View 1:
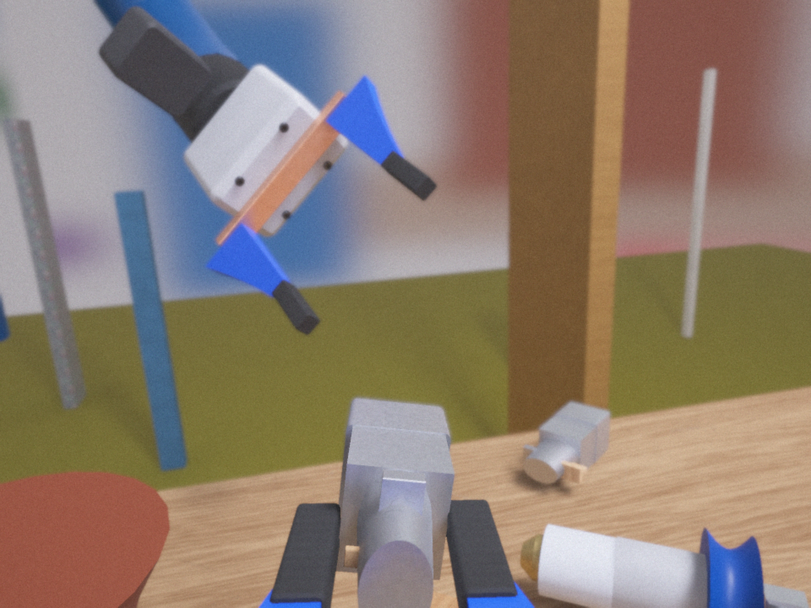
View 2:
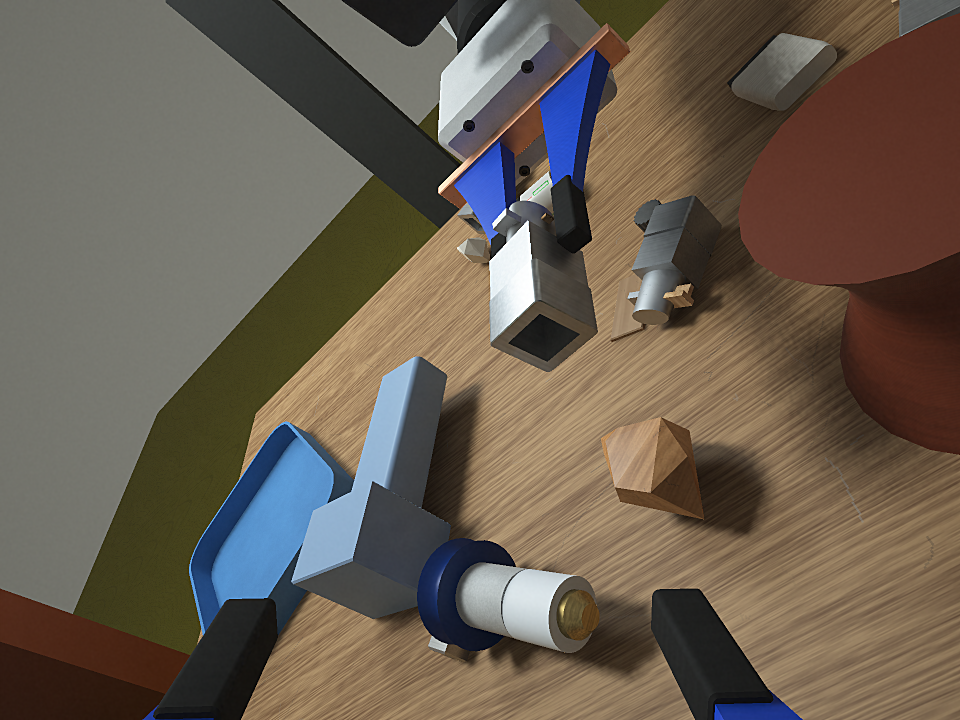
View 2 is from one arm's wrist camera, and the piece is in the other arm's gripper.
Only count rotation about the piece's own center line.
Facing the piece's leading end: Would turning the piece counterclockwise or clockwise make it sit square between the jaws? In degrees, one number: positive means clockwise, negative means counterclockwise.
7.2
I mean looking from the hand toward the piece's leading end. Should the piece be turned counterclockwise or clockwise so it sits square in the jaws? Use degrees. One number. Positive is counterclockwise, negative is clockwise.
7.2
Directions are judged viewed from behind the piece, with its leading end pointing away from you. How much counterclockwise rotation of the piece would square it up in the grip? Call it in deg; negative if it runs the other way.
7.2
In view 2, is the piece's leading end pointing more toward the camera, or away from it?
toward
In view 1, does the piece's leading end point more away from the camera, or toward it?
away
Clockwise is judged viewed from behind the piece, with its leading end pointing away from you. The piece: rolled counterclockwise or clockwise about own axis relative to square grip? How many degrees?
clockwise, 7.2°
